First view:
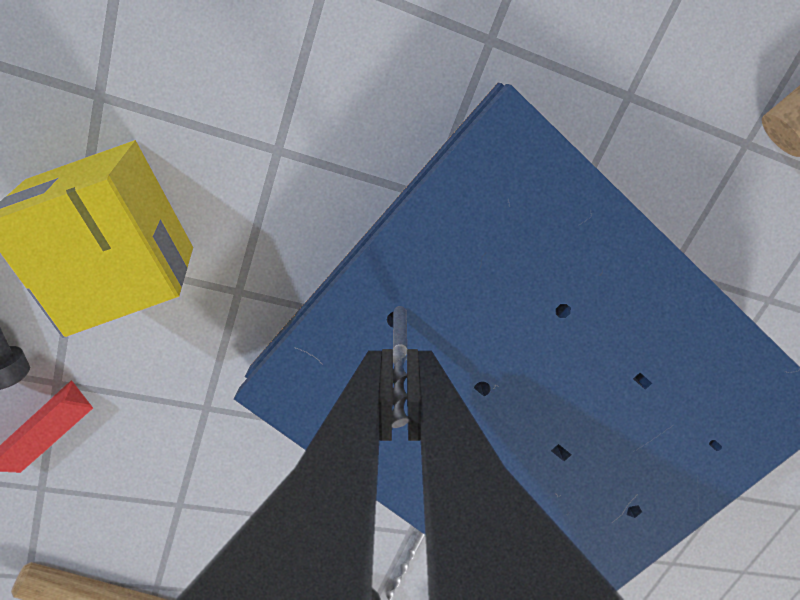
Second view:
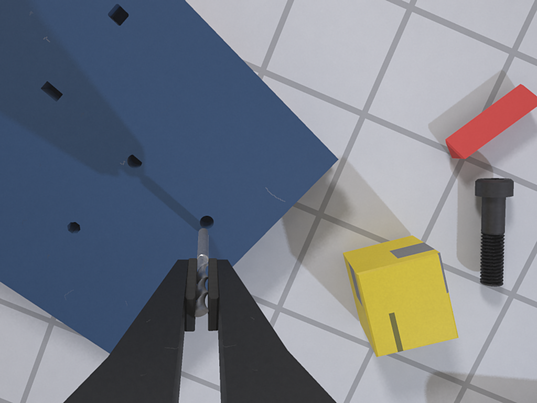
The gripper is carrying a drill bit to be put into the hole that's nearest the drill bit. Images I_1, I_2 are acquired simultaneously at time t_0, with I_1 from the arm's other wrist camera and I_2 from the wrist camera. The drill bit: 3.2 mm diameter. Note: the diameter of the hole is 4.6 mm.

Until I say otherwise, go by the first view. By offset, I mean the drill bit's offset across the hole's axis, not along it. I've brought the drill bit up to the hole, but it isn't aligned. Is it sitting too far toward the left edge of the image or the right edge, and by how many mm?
The right edge, 1.0 mm

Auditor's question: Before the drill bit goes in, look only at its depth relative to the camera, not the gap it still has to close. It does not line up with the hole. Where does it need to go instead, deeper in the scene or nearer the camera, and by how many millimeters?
Deeper in the scene, 2.9 mm

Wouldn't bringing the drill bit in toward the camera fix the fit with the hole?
No
